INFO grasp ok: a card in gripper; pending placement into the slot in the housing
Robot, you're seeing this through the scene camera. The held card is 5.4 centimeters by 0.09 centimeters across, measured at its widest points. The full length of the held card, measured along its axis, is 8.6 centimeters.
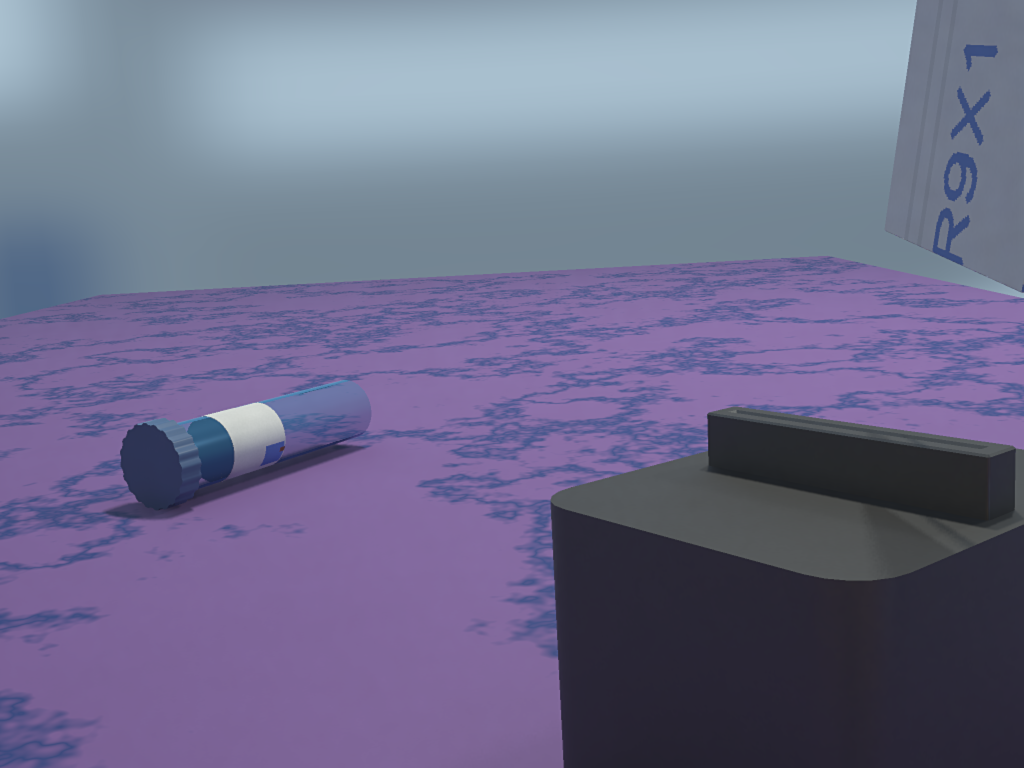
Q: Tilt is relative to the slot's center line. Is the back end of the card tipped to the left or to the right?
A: right
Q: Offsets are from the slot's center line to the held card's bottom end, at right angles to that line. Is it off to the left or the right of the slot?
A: right
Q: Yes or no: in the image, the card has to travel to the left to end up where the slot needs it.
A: Yes
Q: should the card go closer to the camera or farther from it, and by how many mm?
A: farther from the camera, 12 mm
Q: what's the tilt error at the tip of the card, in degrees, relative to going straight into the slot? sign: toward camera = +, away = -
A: -6°
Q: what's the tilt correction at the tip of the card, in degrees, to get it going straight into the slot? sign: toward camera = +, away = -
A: +6°
